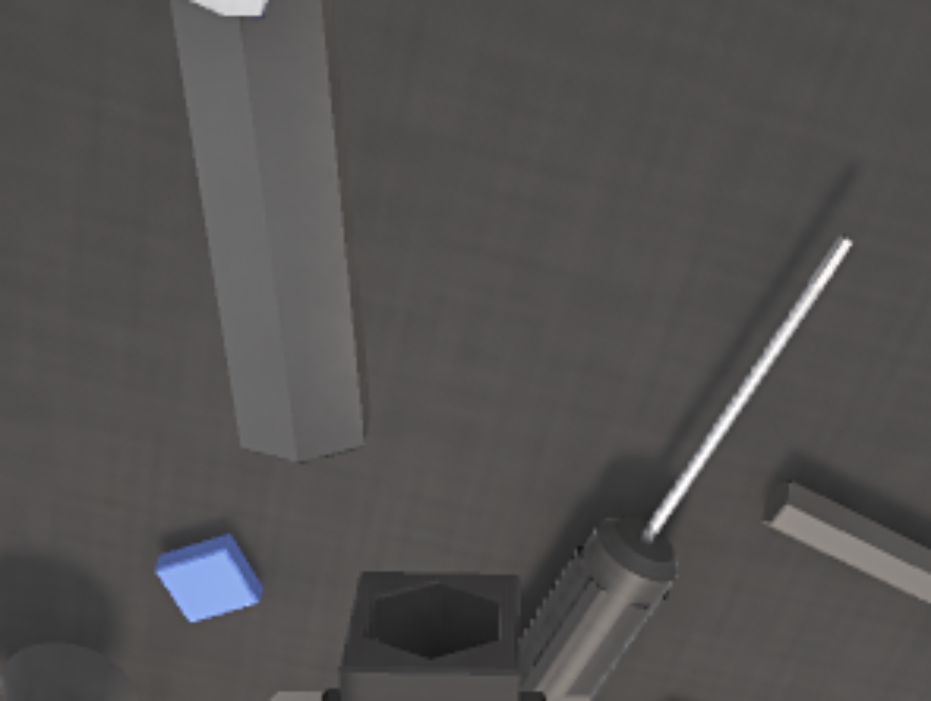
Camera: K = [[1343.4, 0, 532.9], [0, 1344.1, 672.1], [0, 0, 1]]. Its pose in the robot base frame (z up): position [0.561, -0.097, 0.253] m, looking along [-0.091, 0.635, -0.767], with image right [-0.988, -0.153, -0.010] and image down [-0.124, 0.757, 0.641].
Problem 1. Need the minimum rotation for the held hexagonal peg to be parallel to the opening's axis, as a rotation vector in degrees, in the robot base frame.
[3, 1, -2]
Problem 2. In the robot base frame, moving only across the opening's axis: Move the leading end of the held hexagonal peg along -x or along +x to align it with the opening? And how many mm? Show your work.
Move right ≈ 10.0 mm, along [-0.99, -0.11, -0.13]
Move farther from the camera ≈ -8.5 mm, along [0.11, 0.13, -0.99]
x: 10.0 × -0.99 + -8.5 × 0.11 = -10.8 mm
So: -x, 10.8 mm
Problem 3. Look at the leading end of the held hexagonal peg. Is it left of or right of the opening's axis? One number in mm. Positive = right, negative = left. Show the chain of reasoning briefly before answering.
Tip at (308, 435), opening at (434, 617)
Gap along the axis ≈ 13.4 mm
Pushed straight in, it lands at (318, 573)
Its miss has a component of 114.6 px left
Scale that way ≈ 11.41 px/mm
Offset = 114.6 / 11.41 = 10.0 mm
So: -10.0
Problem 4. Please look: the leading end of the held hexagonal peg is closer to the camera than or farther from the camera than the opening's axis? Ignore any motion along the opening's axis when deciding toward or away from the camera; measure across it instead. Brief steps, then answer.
Tip at (308, 435), opening at (434, 617)
Gap along the axis ≈ 13.4 mm
Pushed straight in, it lands at (318, 573)
Its miss has a component of 48.4 px farther from the camera
Scale that way ≈ 5.7 px/mm
Offset = 48.4 / 5.7 = 8.5 mm
So: farther
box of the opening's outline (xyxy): [368, 582, 499, 655]
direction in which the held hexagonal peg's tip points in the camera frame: [0.01, 0.80, 0.59]
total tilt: 4°
